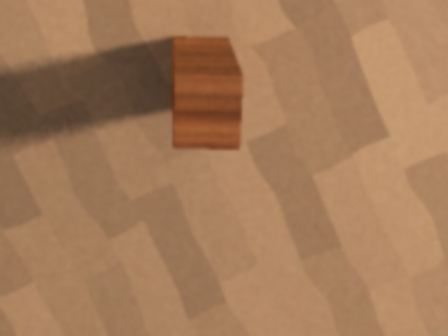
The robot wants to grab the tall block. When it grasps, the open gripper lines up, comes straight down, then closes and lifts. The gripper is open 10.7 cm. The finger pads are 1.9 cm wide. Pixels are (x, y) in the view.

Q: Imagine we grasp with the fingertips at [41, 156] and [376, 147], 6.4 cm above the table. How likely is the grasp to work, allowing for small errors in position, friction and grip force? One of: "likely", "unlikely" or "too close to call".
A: unlikely
